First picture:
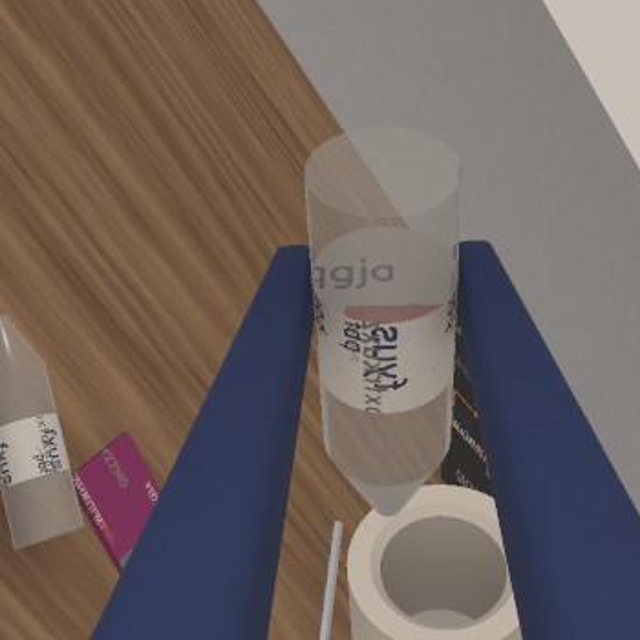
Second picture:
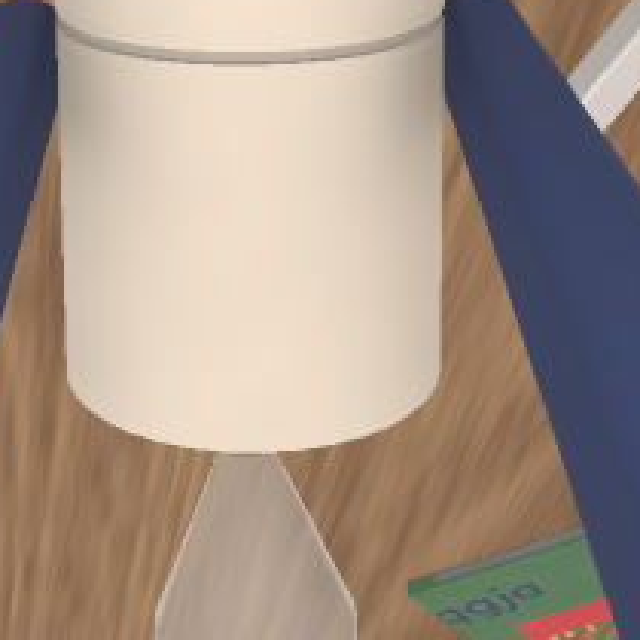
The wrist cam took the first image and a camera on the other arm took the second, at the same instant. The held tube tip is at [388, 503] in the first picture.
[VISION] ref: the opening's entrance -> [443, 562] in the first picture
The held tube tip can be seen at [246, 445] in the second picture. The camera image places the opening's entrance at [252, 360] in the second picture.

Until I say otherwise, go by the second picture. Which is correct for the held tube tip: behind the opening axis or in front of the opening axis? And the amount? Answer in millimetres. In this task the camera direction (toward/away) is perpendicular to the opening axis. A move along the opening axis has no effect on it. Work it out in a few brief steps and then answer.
The second picture: tip at [246, 445], opening at [252, 360]
The first picture: tip at [388, 503], opening at [443, 562]
Let g be the gap along the axis, d the offset away from the second picture's camera, and s the offset to the right in the second picture
s ≈ -0.5 mm
In the second picture it looks 6.1 mm out along the axis: 0.9 g - 0.43 d = 6.1
In the first picture it looks -7.3 mm across the axis (right is positive): -1.0 d - 0.05 s = -7.3
Solving: g = 10.3 mm, d = 7.3 mm
=> behind, 7.3 mm

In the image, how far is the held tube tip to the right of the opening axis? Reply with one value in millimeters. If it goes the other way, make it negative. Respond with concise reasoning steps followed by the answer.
Tip at [246, 445], opening at [252, 360]
Gap along the axis ≈ 10.2 mm
Pushed straight in, it lands at [244, 316]
Its miss has a component of 7.5 px to the left
Scale that way ≈ 13.96 px/mm
Offset = 7.5 / 13.96 = 0.5 mm
=> -0.5
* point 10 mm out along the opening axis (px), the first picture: [444, 513]
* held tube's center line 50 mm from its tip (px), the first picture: [383, 191]
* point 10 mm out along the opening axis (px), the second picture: [253, 493]
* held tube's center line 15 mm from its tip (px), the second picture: [255, 628]
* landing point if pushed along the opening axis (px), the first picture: [389, 553]
